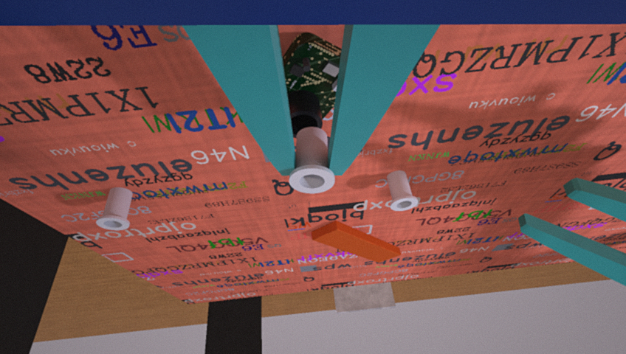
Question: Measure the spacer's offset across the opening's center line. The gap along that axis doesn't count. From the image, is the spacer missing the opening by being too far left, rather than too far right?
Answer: No
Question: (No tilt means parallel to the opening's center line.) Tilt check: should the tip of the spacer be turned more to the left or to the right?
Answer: left
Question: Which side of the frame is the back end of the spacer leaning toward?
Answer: Left
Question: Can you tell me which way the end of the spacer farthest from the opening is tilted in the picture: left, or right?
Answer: Left
